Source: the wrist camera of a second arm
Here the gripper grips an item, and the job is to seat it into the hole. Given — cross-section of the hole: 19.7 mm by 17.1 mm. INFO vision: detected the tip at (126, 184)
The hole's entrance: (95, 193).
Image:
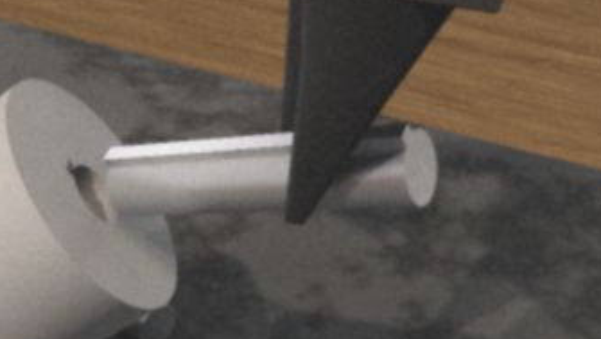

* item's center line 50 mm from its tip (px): (305, 174)
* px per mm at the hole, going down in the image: 3.9
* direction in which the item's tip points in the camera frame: [-0.75, 0.00, 0.66]
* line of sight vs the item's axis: 53°
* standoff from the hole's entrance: 8.0 mm
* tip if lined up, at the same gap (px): (120, 177)
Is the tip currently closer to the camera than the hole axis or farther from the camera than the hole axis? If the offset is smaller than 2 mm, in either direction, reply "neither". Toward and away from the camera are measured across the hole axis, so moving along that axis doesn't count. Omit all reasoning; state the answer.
neither
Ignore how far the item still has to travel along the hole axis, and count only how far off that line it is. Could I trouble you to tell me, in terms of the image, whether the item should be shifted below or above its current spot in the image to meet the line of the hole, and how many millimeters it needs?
Above, 2.3 mm
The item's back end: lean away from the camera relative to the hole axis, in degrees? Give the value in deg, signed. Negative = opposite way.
-18
